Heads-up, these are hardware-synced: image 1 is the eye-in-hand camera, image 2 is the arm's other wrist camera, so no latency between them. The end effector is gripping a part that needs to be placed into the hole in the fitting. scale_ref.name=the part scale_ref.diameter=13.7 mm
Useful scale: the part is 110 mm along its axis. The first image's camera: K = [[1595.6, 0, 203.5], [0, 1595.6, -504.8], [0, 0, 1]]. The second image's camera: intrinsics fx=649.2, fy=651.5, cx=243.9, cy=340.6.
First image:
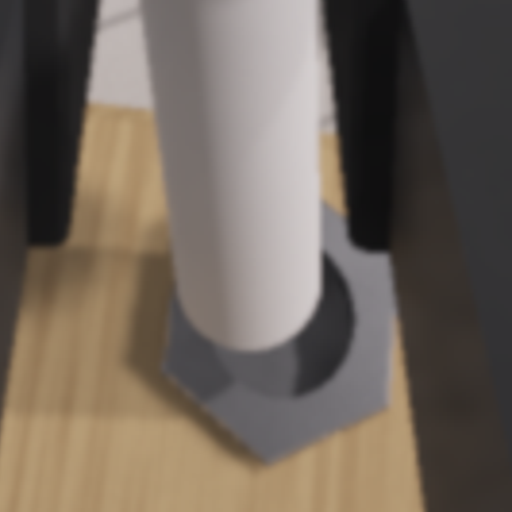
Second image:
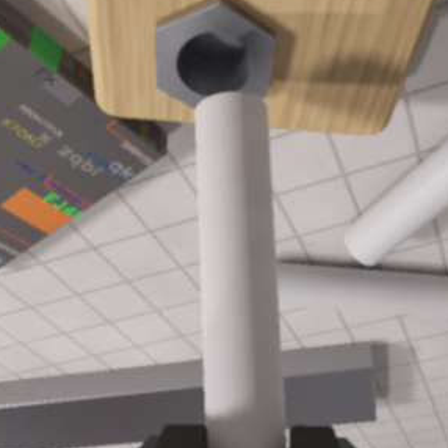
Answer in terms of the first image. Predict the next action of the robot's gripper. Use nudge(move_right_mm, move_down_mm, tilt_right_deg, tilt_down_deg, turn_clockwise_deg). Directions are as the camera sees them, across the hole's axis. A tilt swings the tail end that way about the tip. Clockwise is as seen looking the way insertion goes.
nudge(3.2, 2.5, 1, 19, 0)

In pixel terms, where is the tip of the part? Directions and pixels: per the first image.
(248, 275)

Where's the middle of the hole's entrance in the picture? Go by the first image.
(281, 315)

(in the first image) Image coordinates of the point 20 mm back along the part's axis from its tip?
(240, 165)

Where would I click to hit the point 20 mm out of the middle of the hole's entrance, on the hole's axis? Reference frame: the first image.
(284, 293)

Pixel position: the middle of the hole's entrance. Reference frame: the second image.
(214, 66)

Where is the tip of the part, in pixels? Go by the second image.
(231, 112)

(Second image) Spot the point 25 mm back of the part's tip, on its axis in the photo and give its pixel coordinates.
(237, 239)

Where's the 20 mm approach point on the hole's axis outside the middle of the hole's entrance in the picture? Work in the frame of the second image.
(213, 141)

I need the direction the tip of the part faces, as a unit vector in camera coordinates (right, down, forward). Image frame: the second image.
[-0.05, -0.98, 0.18]

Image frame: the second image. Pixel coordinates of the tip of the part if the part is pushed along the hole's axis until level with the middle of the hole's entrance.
(231, 77)

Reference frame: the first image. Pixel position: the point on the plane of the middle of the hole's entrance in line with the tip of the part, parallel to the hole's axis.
(249, 287)

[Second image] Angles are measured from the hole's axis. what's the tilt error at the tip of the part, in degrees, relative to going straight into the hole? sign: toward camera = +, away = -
+19°

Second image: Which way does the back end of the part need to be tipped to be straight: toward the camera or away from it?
The back end needs to be tipped toward the camera.
